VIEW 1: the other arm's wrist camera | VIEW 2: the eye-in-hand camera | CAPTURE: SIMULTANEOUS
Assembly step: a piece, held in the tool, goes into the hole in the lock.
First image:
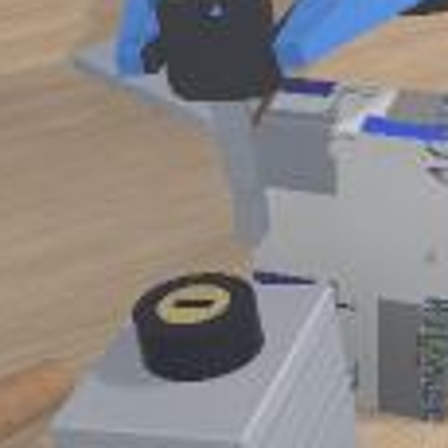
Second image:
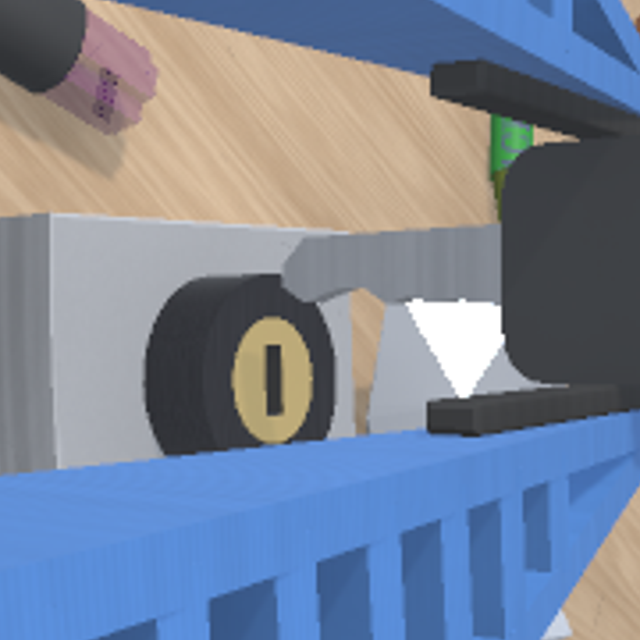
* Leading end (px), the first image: (252, 245)
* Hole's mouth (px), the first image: (193, 304)
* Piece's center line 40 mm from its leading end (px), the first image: (216, 26)
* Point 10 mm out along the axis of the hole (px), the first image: (182, 253)
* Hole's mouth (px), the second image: (273, 380)
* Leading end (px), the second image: (291, 275)
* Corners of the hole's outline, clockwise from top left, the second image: (263, 345), (281, 344), (283, 414), (266, 416)
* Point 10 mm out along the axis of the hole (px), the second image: (347, 380)
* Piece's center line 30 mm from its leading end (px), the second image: (539, 264)
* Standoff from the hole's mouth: 8.3 mm
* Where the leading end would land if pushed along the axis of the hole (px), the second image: (230, 278)
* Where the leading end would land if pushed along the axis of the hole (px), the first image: (260, 287)

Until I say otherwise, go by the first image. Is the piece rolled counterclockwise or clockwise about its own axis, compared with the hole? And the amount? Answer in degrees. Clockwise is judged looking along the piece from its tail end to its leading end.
Clockwise, 0.8°

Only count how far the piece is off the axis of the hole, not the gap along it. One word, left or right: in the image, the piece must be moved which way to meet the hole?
left

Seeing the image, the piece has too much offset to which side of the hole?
The right

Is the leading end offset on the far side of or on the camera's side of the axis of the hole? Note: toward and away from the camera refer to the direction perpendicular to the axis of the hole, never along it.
Far side

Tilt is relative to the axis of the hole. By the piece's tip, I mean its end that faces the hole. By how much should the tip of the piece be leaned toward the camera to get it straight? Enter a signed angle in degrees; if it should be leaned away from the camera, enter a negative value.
-4.9°

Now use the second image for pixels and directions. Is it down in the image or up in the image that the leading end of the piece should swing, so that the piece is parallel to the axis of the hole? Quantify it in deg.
Down, 0.1°

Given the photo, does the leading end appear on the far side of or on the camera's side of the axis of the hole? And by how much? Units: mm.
Camera's side, 6.6 mm

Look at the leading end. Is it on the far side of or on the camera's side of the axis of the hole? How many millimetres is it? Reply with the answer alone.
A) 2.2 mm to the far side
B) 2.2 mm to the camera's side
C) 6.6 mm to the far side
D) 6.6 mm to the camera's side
D
